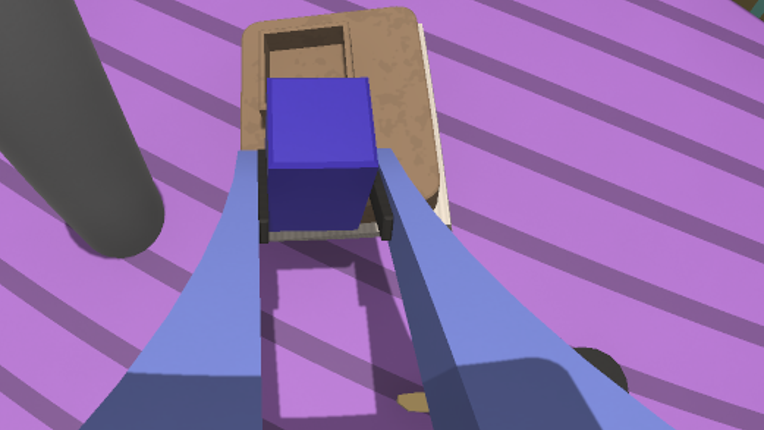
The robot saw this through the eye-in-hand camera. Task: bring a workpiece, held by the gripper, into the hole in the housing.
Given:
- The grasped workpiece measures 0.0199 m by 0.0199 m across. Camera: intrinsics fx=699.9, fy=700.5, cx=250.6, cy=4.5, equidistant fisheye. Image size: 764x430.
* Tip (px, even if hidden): (309, 191)
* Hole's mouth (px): (304, 63)
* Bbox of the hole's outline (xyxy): [264, 25, 348, 103]
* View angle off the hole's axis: 32 degrees
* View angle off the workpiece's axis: 26 degrees
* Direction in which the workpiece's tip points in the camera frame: [0.00, 0.66, 0.75]
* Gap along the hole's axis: 3.7 mm
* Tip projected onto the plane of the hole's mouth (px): (311, 197)

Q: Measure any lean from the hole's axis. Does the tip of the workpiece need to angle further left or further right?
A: Further right

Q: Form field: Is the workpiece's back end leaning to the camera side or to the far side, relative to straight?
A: The back end leans 2° to the far side.

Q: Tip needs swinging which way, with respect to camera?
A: Away from the camera.

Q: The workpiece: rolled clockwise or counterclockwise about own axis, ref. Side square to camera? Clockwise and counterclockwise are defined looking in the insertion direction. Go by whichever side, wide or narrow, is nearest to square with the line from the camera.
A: Counterclockwise

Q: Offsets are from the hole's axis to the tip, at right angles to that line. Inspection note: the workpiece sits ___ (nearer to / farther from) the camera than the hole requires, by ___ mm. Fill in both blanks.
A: Nearer to, 35.3 mm
